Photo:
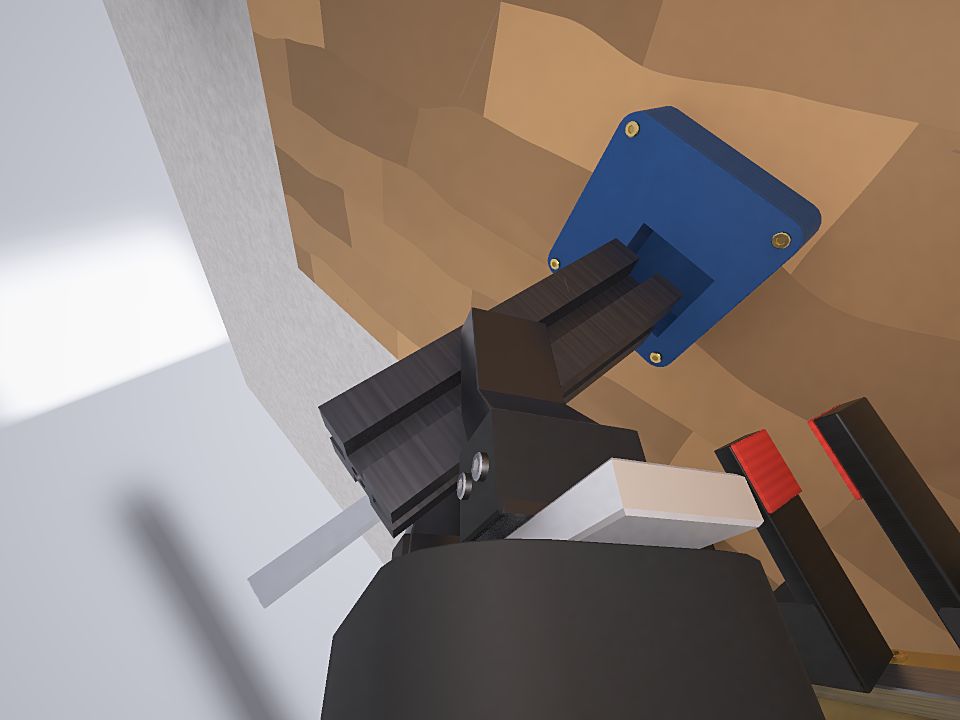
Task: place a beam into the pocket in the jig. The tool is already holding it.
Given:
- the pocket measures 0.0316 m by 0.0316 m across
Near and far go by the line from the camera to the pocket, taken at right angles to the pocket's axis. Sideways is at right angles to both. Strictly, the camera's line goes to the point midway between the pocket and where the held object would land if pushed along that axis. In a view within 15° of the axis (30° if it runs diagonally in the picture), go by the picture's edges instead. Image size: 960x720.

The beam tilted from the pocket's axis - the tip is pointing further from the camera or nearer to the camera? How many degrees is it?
Nearer, 8 degrees

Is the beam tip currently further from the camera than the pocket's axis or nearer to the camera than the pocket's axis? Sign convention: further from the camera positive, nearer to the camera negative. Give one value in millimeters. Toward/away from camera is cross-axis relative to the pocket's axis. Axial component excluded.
3

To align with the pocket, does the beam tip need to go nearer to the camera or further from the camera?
Nearer

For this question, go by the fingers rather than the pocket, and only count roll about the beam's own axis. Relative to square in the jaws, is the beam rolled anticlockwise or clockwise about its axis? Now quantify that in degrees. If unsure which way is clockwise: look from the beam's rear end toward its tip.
Anticlockwise, 2 degrees

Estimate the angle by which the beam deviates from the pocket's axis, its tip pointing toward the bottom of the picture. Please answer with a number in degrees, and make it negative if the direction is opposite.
0

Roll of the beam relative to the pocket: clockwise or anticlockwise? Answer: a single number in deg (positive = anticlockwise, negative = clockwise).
3

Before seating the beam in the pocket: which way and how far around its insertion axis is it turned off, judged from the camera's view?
counterclockwise 3°

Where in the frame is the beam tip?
(629, 294)

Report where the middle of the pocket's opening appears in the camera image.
(650, 282)

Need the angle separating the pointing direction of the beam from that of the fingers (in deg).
52 degrees

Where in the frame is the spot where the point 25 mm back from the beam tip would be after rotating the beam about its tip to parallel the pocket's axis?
(591, 319)

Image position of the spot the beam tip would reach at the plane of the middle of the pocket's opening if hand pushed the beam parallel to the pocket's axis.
(643, 284)
